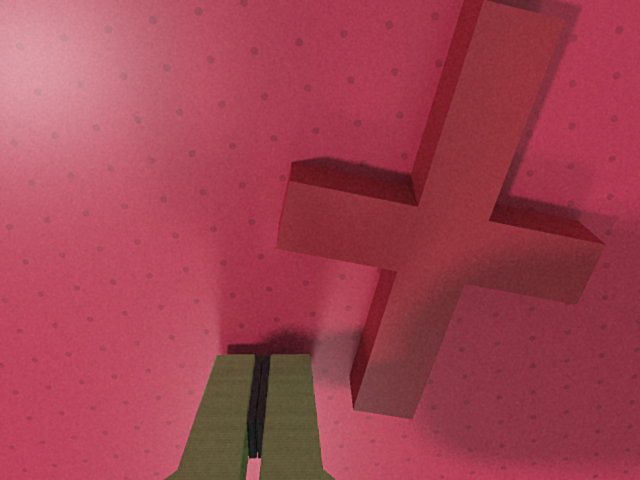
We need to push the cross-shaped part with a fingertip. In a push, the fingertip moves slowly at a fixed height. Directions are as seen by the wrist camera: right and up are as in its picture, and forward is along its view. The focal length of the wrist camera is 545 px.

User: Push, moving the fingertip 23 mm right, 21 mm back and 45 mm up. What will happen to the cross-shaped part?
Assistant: It slides, and turns clockwise by about 30° (seen from above).

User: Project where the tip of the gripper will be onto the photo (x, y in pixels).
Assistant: (369, 166)

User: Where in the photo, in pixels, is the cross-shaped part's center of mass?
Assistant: (435, 233)

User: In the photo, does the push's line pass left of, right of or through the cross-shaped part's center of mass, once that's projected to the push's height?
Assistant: Left of it

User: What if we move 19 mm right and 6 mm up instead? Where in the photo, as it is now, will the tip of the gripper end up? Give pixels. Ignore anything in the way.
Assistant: (342, 346)
